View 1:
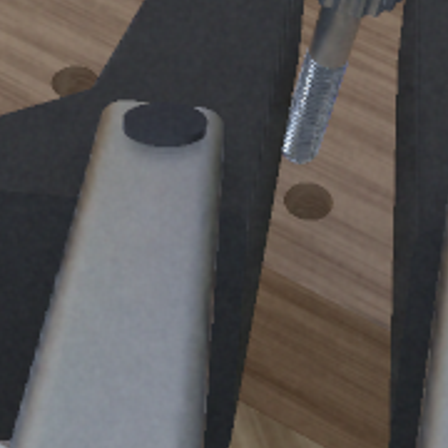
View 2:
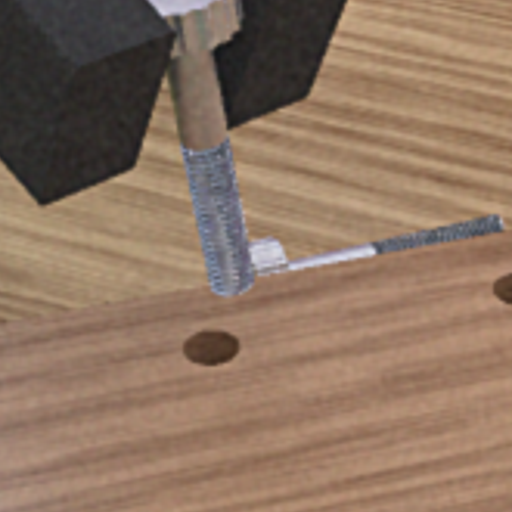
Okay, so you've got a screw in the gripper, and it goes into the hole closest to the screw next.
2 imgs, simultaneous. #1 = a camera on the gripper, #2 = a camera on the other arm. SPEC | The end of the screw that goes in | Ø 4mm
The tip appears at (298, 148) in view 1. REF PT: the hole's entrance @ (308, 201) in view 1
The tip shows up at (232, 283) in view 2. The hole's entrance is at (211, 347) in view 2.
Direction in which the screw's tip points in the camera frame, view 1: [-0.26, 0.66, 0.70]
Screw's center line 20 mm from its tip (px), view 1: (340, 15)
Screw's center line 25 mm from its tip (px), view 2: (181, 26)
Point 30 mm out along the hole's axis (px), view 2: (195, 42)
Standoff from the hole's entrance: 6.5 mm
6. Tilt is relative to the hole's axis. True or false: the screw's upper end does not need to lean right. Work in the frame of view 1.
true
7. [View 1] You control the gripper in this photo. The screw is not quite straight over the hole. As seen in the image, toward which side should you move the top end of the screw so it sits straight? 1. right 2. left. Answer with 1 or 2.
2
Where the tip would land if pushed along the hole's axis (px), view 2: (235, 344)
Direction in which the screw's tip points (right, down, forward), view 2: [0.12, 0.77, 0.63]
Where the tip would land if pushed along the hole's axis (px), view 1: (291, 191)
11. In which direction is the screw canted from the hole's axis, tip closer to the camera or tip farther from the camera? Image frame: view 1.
Farther
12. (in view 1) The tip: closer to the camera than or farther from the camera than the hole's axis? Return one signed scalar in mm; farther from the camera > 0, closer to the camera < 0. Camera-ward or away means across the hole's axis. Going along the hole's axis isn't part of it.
1.0
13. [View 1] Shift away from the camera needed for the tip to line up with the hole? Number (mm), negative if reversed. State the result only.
-1.0
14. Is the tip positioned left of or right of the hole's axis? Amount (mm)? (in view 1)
Left, 1.8 mm
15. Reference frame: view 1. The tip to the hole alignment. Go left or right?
Right
